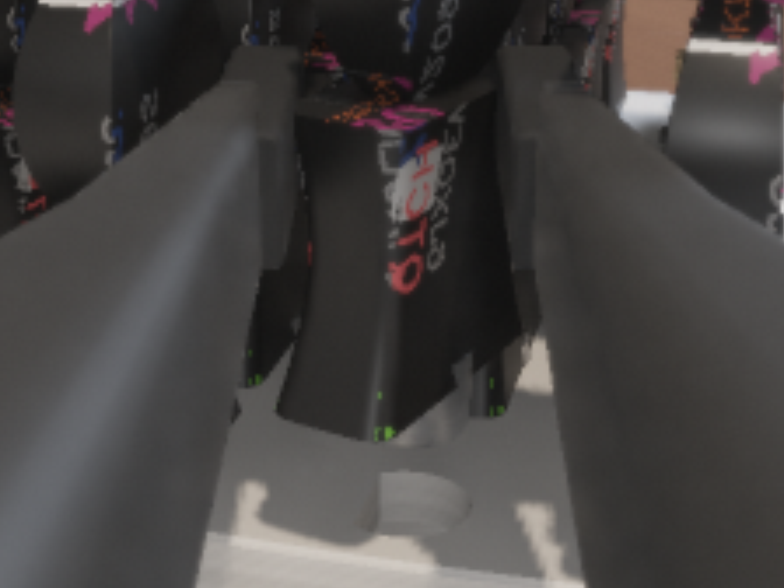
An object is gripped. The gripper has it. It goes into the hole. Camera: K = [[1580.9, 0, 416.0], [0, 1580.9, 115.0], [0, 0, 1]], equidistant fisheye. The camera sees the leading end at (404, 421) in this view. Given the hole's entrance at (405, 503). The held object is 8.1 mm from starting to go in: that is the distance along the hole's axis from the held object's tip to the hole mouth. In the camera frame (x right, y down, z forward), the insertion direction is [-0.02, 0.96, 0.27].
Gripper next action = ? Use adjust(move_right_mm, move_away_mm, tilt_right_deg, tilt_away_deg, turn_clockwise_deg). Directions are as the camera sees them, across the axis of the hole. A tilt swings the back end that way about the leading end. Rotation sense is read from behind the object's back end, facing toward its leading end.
adjust(0.3, -5.3, -2, -2, -14)
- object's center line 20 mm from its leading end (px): (413, 262)
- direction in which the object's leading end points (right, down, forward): [-0.05, 0.97, 0.25]
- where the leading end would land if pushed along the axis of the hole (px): (402, 481)
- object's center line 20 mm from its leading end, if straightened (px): (407, 263)
